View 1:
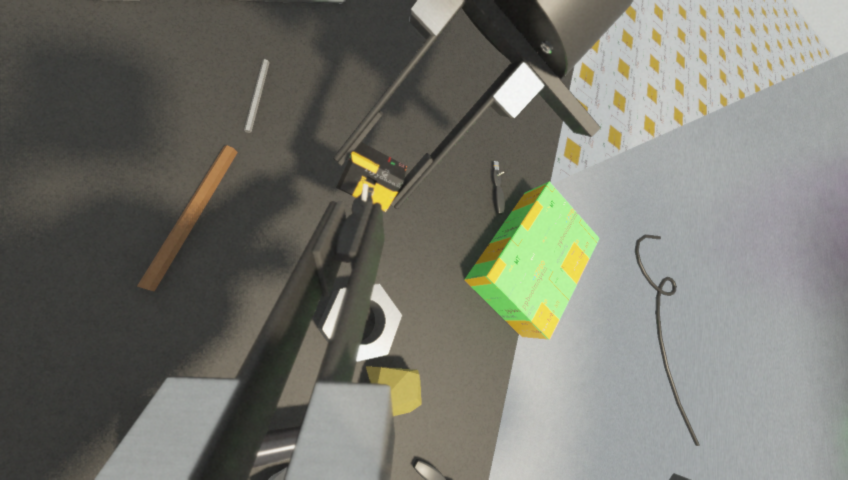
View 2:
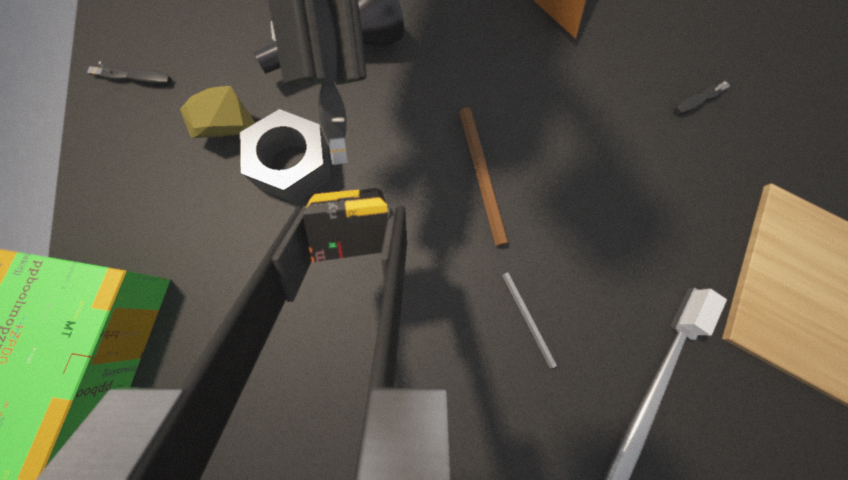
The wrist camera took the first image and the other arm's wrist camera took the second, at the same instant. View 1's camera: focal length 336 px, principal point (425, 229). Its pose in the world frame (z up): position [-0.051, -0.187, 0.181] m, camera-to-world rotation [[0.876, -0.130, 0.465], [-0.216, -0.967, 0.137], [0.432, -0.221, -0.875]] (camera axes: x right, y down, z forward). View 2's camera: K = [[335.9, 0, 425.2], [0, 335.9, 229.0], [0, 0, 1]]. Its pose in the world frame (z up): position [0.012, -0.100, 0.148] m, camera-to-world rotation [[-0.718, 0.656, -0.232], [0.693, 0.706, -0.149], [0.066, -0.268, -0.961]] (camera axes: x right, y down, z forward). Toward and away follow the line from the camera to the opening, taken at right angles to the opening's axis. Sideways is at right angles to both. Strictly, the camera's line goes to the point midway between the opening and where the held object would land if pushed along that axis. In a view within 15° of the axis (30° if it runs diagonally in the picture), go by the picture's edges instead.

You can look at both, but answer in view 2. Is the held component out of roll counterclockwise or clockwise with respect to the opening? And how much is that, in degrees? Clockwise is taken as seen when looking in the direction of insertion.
Unclear from this view: somewhere between 0.0 degrees and 29.0 degrees counterclockwise. I'd look again from closer, or from another side.
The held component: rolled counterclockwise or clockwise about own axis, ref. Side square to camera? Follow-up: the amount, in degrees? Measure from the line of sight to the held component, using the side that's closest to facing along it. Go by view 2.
Can't tell exactly from this view: somewhere between 9.0 degrees clockwise and 24.0 degrees counterclockwise. A closer look or another angle would help.
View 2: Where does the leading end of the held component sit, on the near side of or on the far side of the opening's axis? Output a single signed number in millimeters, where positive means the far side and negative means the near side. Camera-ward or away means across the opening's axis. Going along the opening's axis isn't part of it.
-3
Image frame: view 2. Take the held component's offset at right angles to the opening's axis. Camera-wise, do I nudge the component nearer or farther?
farther
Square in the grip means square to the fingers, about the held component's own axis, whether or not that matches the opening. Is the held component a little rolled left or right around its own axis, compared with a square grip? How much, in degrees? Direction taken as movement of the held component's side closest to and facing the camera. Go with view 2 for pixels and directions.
Can't tell exactly from this view: probably between 37.0 degrees left and 8.0 degrees left. A closer look or another angle would help.
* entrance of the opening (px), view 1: (371, 181)
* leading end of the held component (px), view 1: (369, 188)
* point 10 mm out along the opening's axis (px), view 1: (367, 191)
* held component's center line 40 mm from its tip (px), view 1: (346, 249)
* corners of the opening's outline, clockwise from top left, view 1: (367, 176), (377, 181), (374, 185), (365, 180)
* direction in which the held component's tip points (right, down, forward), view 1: [0.04, -0.57, 0.82]
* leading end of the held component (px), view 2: (340, 163)
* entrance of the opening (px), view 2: (345, 198)
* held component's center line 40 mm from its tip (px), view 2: (316, 8)
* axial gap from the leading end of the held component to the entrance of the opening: 11 mm
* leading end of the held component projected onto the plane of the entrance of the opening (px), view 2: (345, 200)
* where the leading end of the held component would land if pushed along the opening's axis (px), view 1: (373, 176)
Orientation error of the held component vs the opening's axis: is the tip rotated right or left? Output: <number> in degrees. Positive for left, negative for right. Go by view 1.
0.0
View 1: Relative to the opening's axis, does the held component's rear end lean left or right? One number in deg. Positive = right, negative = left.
0.0
